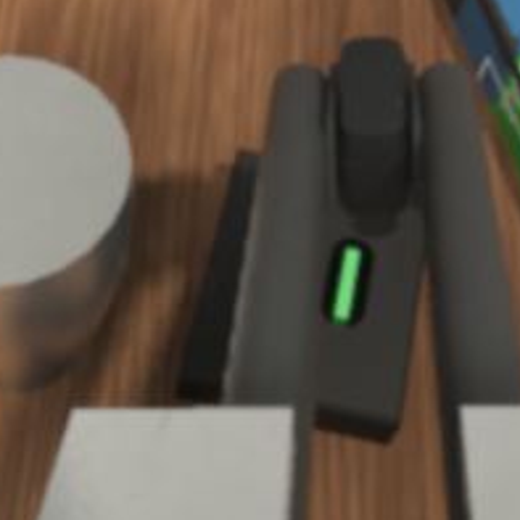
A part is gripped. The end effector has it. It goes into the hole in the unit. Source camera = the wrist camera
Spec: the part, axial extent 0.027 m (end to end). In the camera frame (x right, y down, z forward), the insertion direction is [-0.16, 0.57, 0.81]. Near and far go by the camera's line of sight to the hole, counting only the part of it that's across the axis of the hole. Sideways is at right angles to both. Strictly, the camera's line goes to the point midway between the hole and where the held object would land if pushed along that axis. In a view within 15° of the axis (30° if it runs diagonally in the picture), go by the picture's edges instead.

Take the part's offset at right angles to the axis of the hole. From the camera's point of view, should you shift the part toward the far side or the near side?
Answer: The far side
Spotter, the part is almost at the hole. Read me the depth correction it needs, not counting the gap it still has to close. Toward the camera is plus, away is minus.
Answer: -4.8 mm
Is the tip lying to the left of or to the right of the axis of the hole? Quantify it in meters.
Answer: left, 0.0017 m
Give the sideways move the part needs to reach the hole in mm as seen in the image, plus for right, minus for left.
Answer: +1.7 mm
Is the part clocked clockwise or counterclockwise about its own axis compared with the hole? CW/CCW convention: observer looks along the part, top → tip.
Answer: counterclockwise
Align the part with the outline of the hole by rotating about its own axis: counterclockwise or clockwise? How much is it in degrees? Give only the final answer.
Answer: clockwise, 10°
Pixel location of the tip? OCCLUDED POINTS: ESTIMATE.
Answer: (373, 187)
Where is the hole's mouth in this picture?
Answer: (348, 281)
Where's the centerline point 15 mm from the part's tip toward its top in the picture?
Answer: (373, 134)
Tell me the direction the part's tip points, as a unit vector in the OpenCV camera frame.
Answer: [0.02, 0.61, 0.79]
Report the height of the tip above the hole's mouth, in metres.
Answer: 0.0445 m
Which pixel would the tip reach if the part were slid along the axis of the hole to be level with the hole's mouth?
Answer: (329, 301)
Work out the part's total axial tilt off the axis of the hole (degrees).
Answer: 11°
